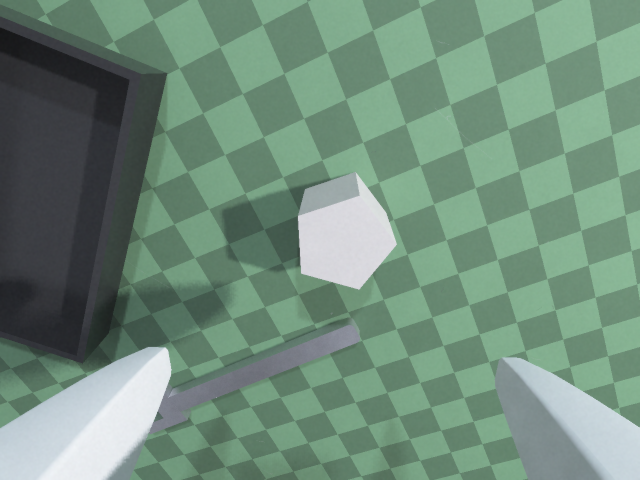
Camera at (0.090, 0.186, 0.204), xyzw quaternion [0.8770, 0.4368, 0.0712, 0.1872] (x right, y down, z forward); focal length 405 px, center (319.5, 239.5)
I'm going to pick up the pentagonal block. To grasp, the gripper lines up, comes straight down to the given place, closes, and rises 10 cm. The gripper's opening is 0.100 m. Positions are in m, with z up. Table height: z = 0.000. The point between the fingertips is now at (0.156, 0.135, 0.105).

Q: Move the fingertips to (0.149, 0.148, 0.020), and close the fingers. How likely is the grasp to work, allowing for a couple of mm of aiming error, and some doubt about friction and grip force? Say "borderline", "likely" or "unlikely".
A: likely

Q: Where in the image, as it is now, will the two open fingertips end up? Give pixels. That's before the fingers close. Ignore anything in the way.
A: (245, 224) and (451, 228)

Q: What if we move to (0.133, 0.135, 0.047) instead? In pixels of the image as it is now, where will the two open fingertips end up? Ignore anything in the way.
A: (182, 235) and (420, 239)
